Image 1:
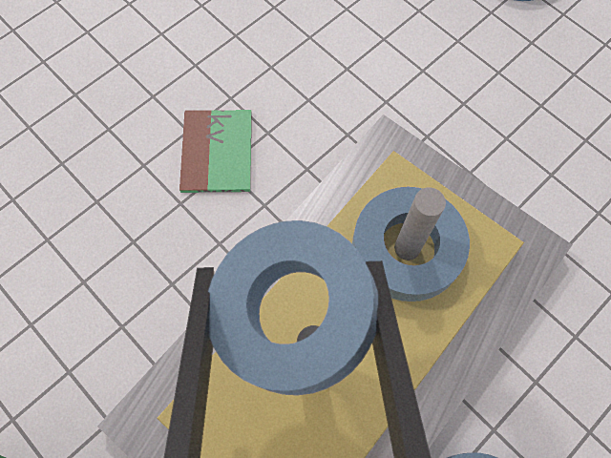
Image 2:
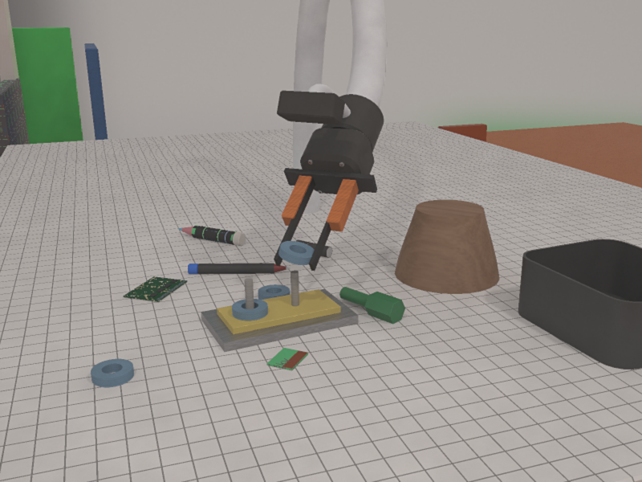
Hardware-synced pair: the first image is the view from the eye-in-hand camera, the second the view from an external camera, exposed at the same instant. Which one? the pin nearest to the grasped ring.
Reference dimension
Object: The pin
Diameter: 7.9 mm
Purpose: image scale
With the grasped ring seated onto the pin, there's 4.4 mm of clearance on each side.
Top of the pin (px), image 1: x=313, y=342
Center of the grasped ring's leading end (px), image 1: x=297, y=311
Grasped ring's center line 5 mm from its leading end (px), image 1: x=291, y=305
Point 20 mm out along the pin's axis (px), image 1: x=316, y=322
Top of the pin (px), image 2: x=294, y=271
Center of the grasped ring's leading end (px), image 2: x=296, y=256
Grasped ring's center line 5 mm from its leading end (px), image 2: x=297, y=252
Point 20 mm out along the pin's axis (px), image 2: x=294, y=252
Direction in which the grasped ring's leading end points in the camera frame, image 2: [-0.23, 0.89, 0.40]
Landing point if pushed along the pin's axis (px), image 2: x=296, y=273
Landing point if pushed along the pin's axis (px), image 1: x=297, y=329
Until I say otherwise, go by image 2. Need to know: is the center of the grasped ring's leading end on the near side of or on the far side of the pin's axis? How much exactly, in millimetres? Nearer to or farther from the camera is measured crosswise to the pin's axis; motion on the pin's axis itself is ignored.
4 mm to the near side
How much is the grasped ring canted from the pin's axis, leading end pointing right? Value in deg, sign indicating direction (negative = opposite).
-14
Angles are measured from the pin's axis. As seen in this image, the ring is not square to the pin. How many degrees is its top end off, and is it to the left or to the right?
14 degrees, to the right
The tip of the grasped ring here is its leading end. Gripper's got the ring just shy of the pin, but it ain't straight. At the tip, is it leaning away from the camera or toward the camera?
Away
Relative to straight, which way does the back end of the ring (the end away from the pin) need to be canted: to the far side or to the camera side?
Far side
